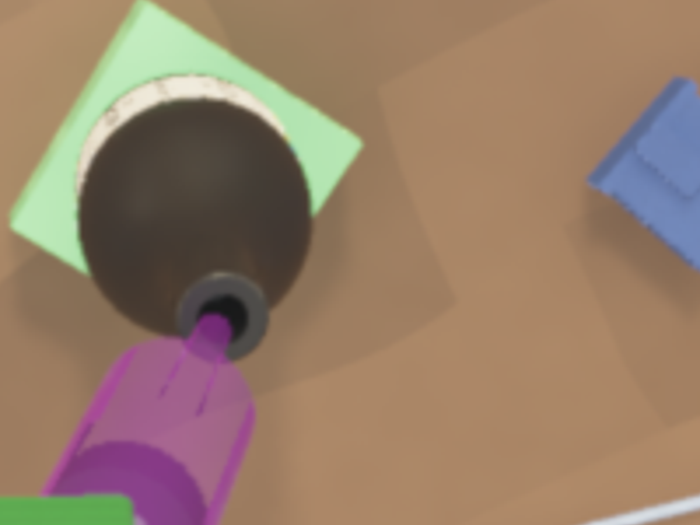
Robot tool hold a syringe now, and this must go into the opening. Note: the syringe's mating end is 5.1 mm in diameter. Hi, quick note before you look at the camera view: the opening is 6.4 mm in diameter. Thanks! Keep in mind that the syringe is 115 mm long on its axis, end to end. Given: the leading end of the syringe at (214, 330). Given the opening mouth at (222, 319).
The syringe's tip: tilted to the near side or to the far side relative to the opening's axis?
Near side

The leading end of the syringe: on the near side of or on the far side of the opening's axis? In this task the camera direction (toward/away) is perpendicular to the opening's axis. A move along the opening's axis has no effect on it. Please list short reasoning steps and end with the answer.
Tip at (214, 330), opening at (222, 319)
Gap along the axis ≈ 0.7 mm
Pushed straight in, it lands at (213, 329)
Its miss has a component of 6.7 px to the far side
Scale that way ≈ 8.0 px/mm
Offset = 6.7 / 8.0 = 0.8 mm
Answer: Far side

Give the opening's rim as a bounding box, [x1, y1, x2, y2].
[196, 293, 249, 344]

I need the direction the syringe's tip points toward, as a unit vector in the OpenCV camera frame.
[0.25, -0.51, 0.82]

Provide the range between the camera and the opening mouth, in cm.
23.1 cm
